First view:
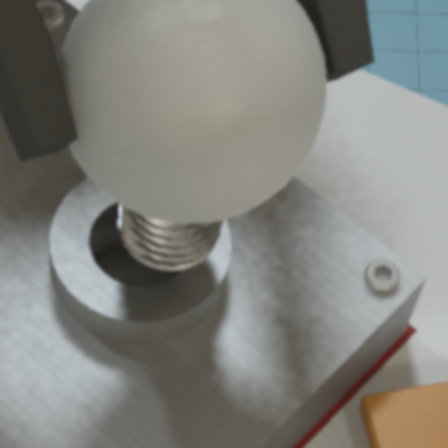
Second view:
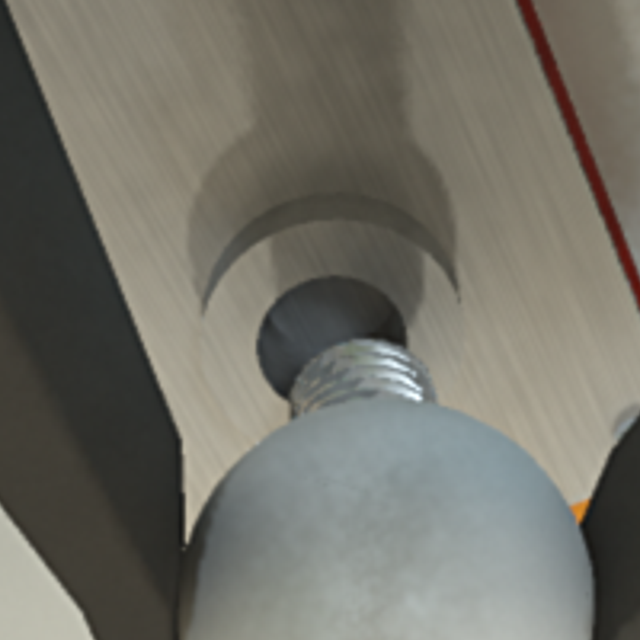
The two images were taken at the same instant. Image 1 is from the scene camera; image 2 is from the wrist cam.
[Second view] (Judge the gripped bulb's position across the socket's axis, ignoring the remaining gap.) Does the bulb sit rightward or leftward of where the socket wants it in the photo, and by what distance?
Rightward, 3.2 mm
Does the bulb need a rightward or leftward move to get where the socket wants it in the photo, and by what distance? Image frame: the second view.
Leftward, 3.2 mm
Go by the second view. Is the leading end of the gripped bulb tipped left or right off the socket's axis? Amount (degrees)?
left, 1°
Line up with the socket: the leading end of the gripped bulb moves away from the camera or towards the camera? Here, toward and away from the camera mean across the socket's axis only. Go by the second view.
towards
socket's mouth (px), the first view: (140,241)
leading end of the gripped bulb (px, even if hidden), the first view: (169,228)
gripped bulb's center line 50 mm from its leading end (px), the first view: (197,44)
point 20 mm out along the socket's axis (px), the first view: (146,178)
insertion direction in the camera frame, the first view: [-0.02, 0.48, 0.88]
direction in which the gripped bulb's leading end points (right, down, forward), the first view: [-0.03, 0.48, 0.88]
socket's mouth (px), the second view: (331,346)
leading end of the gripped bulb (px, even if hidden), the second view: (362,403)
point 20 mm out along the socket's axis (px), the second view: (334,433)
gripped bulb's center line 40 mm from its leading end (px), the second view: (382,611)
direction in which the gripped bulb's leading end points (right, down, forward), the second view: [0.05, -0.64, 0.77]
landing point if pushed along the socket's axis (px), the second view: (360,372)
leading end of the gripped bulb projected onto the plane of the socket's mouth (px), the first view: (166,251)
